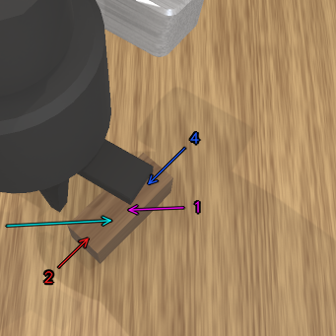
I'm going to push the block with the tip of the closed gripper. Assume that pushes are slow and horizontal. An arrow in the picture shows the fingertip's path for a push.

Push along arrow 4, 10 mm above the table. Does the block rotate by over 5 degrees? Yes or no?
No
